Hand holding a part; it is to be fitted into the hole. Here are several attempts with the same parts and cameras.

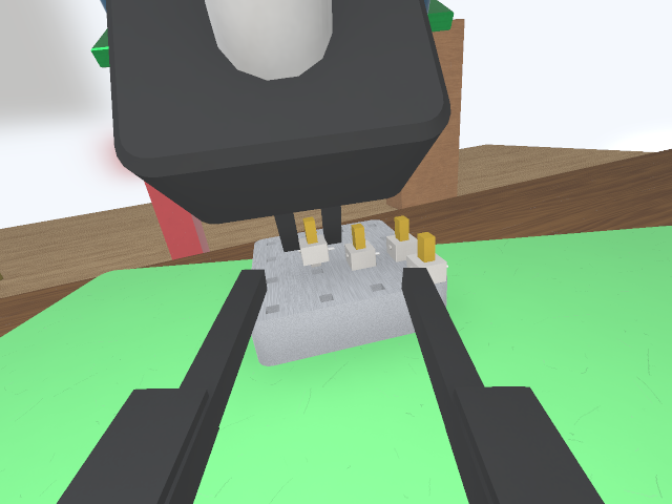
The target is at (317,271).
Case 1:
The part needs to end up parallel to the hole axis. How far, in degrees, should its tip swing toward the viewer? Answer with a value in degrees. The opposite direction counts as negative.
-0.2

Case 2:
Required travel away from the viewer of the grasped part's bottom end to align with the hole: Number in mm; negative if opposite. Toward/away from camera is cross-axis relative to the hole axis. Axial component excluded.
0

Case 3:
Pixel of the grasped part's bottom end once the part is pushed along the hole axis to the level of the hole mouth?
(316,271)

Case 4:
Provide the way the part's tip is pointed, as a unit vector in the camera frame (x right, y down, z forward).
[0.12, 0.91, 0.40]

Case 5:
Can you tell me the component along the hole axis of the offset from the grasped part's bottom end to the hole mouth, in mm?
6

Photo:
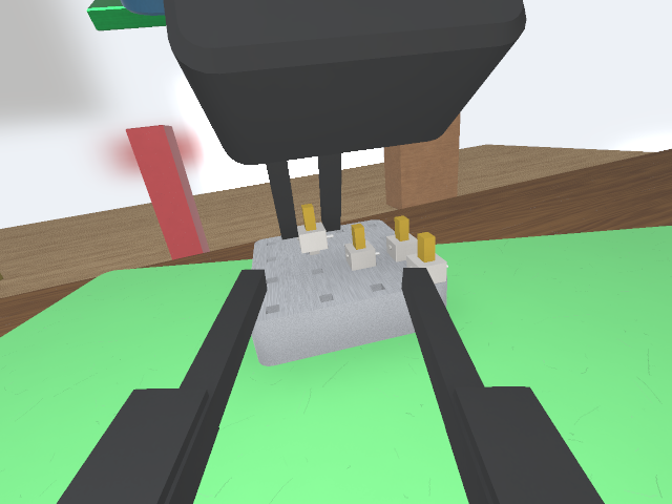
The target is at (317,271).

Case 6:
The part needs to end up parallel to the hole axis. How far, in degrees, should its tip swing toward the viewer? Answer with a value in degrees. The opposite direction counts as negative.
0.0

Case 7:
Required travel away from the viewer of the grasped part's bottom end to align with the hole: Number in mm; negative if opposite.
0

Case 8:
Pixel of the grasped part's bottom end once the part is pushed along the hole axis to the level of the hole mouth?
(317,271)

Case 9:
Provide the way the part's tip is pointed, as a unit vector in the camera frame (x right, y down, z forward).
[0.11, 0.91, 0.40]

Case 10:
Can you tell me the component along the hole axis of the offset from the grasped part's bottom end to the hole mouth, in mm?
15

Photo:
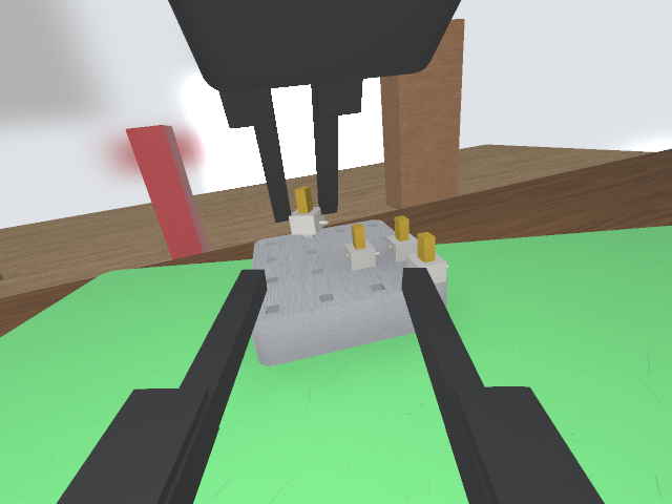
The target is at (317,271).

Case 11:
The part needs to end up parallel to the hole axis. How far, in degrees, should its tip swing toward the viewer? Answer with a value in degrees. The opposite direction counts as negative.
1.0

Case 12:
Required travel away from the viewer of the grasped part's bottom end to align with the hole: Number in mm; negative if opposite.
-4

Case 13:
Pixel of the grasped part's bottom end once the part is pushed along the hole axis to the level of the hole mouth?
(315,269)

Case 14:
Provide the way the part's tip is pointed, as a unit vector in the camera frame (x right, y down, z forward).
[0.11, 0.90, 0.41]

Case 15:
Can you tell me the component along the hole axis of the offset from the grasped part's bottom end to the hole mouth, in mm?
26

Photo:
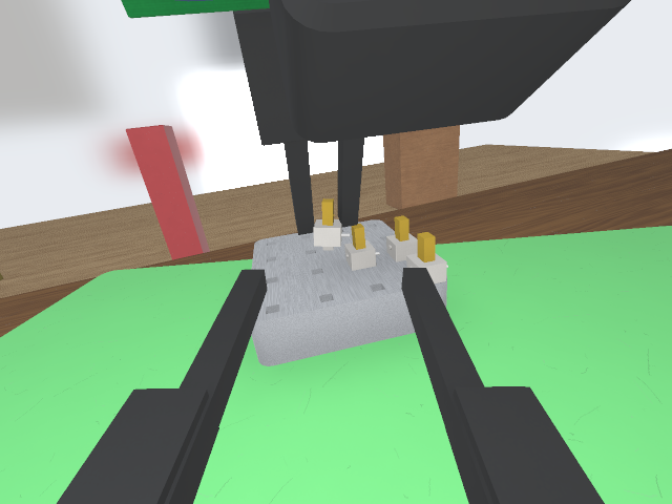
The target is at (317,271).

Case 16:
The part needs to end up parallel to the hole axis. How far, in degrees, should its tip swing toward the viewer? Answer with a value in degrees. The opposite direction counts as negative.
-0.7

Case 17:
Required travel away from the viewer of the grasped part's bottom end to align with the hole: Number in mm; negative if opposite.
1

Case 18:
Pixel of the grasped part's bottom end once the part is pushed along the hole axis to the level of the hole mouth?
(331,270)

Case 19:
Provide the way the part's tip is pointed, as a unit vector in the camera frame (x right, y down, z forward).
[0.00, 0.93, 0.38]

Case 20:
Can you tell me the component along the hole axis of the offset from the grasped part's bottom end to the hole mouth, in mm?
17

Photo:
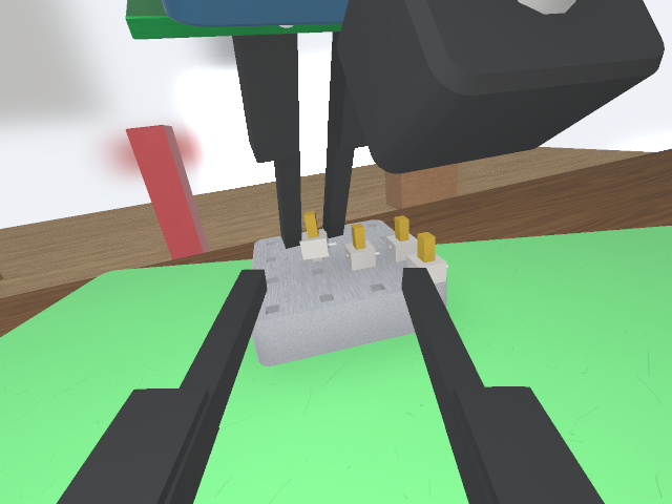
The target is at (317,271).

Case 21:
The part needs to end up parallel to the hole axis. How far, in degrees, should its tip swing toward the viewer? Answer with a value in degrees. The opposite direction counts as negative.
-1.8

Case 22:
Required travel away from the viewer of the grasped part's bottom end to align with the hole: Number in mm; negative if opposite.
1

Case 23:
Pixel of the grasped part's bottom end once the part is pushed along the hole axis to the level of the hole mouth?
(319,271)

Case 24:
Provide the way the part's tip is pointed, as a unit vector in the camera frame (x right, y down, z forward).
[0.14, 0.92, 0.37]

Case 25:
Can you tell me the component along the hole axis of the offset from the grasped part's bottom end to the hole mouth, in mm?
9

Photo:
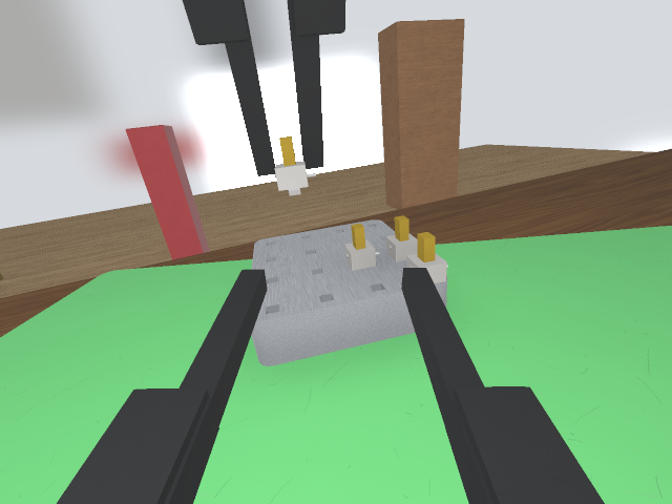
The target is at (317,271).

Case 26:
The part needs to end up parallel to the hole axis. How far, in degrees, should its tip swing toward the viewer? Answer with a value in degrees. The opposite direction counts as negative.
0.0

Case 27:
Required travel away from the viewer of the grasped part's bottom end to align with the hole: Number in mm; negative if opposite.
4

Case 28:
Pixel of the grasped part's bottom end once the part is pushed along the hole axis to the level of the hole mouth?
(308,275)

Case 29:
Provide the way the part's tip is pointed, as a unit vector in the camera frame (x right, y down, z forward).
[0.11, 0.91, 0.40]

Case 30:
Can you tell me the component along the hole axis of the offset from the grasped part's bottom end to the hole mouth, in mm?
59

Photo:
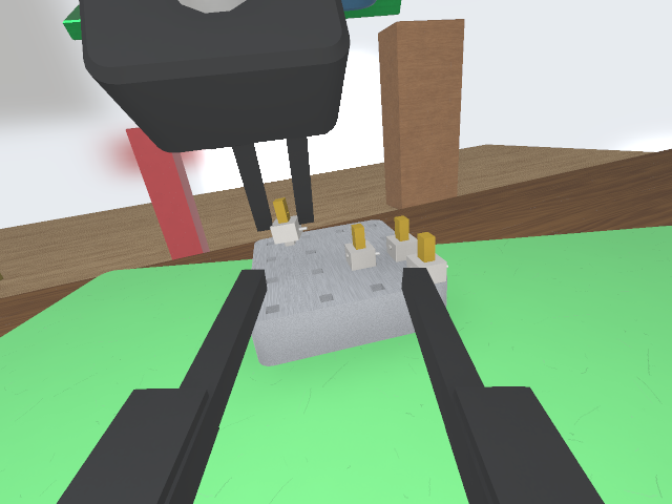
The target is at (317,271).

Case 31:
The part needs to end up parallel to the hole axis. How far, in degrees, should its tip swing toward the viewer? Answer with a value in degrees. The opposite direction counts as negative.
-1.4

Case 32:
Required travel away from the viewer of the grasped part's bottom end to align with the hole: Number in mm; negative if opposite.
-18

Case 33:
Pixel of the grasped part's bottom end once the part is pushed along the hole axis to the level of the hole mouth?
(294,265)

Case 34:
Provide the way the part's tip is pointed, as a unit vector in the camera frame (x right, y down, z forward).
[0.19, 0.90, 0.38]

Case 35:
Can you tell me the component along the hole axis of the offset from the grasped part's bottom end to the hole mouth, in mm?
18

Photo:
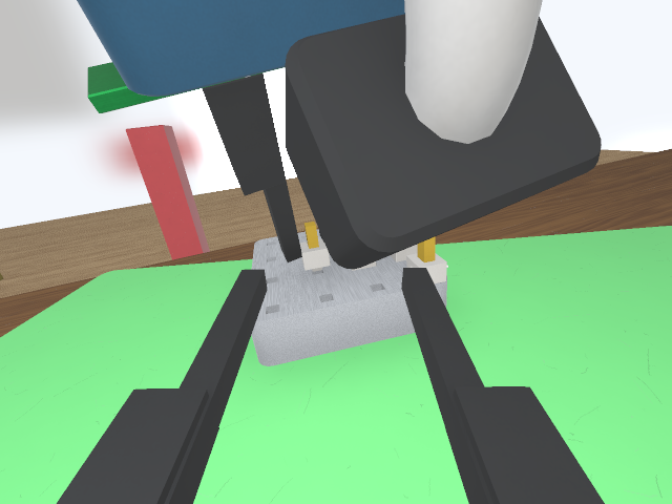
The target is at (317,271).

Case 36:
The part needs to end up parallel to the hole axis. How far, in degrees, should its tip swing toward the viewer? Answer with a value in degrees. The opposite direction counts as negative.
0.0

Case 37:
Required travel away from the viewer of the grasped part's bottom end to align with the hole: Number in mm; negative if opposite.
0

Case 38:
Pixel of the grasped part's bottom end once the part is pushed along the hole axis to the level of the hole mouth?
(317,271)

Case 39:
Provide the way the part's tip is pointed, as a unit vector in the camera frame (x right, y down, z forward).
[0.11, 0.91, 0.40]

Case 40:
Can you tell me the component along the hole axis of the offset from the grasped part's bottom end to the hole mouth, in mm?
2
